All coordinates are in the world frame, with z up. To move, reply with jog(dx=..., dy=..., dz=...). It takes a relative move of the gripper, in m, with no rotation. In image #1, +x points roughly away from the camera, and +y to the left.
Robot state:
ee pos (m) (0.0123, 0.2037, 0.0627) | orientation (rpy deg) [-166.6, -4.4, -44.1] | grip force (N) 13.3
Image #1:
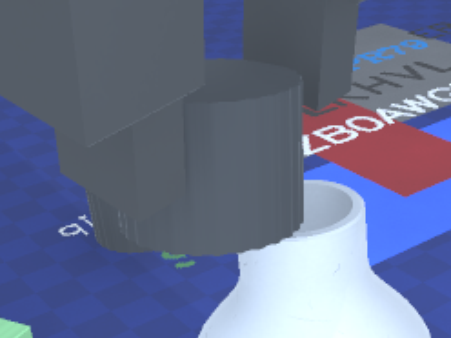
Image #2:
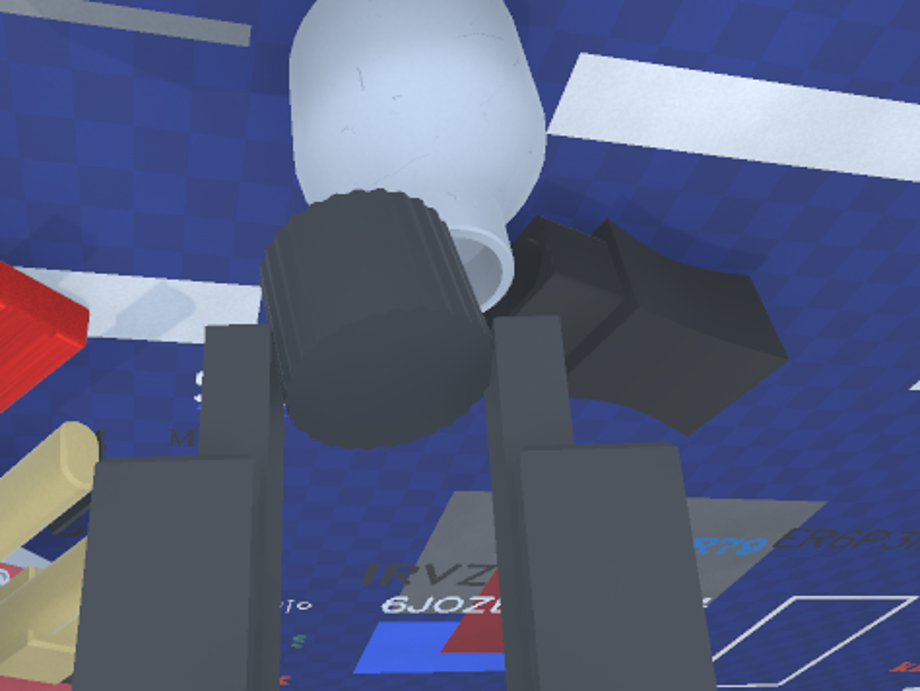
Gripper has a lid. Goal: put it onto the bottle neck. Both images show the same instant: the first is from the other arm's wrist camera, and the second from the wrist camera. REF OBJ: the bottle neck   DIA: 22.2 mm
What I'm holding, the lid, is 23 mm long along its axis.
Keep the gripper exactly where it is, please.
jog(dx=0.0000, dy=0.0000, dz=0.0000)
